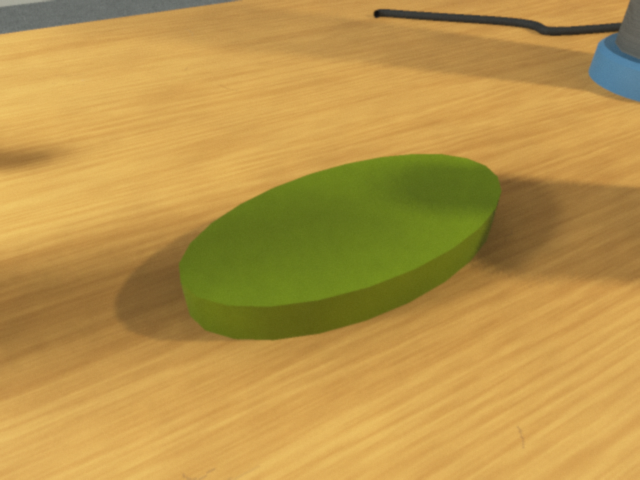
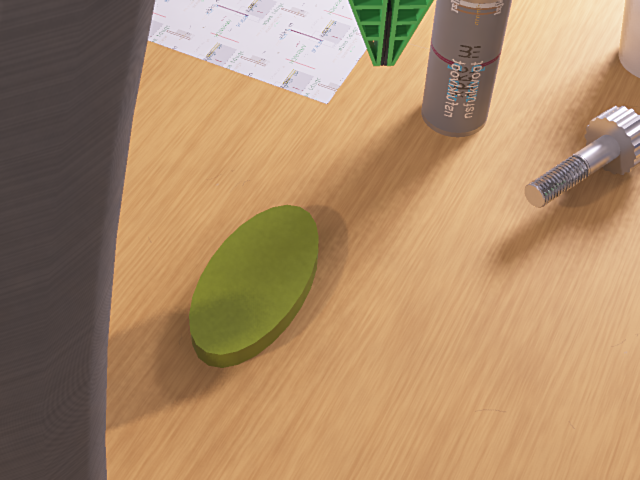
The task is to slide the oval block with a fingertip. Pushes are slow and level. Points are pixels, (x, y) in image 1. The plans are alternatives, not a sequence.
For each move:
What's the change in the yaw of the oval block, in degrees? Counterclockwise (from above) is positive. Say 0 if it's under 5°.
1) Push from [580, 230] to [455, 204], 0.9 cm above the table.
11
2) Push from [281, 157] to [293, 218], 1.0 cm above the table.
21
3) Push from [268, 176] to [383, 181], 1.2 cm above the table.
-22
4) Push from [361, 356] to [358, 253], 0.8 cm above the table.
0
